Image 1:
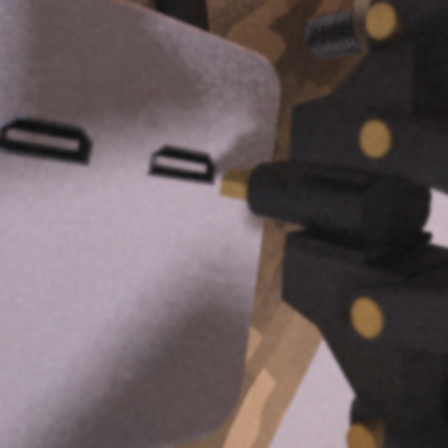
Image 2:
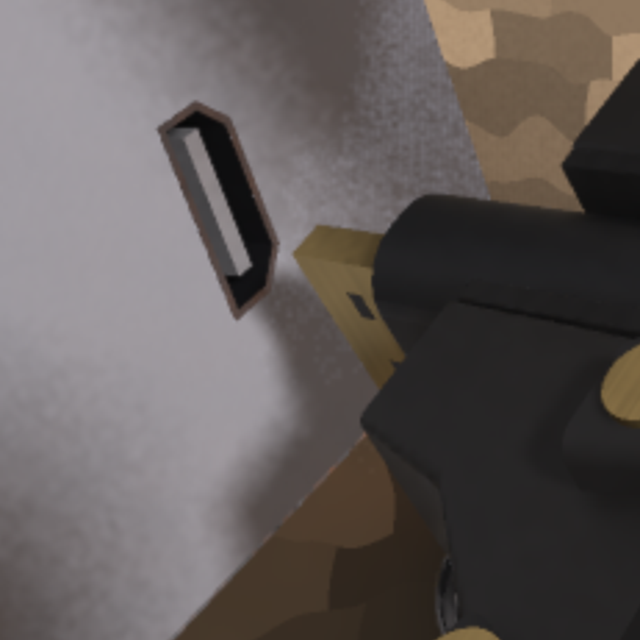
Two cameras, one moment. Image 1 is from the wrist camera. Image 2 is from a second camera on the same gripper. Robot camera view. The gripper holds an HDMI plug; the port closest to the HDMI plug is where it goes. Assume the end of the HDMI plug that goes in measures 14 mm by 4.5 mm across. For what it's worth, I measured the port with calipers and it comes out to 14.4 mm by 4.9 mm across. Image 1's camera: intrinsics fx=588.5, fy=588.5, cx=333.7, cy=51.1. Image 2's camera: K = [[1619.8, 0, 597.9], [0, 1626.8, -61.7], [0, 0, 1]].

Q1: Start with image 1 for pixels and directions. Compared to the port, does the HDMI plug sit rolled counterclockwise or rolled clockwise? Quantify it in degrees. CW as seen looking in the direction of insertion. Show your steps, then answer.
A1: Across its tip, its midline runs from [248, 191] to [250, 166]
Matched to the port, that would run from [246, 191] to [252, 166]
So it's rolled about 11° counterclockwise
Answer: Counterclockwise, 11°
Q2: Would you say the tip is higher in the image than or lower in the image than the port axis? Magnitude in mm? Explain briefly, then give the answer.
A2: Tip at [249, 178], port at [185, 164]
Gap along the axis ≈ 11.2 mm
Pushed straight in, it lands at [209, 177]
Its miss has a component of 11.4 px down in the image
Scale that way ≈ 5.32 px/mm
Offset = 11.4 / 5.32 = 2.1 mm
Answer: Lower, 2.1 mm
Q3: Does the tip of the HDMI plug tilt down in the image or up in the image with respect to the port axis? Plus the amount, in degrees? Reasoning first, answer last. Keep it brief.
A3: Tip at [249, 178]
30 mm back along its center line: [383, 204]
If it were straight, that would be at [385, 185]
The difference has a component of 19.6 px down in the image
At about 6.75 px/mm, that's 19.6 / 6.75 = 2.9 mm
Its rear end leans asin(2.9 / 30) = 6° that way, so its tip points up in the image
Answer: Up, 6°
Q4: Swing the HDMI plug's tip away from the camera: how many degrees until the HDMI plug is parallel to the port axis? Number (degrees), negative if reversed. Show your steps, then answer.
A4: Tip at [249, 178]
30 mm back along its center line: [383, 204]
If it were straight, that would be at [385, 185]
The difference has a component of 1.5 px toward the camera
At about 3.64 px/mm, that's 1.5 / 3.64 = 0.4 mm
Its rear end leans asin(0.4 / 30) = 1° that way, so its tip points away from the camera
Answer: -1
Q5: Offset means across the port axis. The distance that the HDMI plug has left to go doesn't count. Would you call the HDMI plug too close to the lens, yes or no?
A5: No
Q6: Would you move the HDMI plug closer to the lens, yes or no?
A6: Yes
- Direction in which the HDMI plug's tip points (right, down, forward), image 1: [-0.77, 0.01, 0.64]
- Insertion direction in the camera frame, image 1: [-0.78, 0.10, 0.61]
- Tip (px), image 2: [359, 305]
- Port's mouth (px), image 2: [226, 203]
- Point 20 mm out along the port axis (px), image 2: [445, 218]
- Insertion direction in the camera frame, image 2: [-0.82, 0.05, 0.57]
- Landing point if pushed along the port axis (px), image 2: [242, 292]
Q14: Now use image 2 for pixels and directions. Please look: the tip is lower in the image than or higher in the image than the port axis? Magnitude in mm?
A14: Lower, 6.0 mm
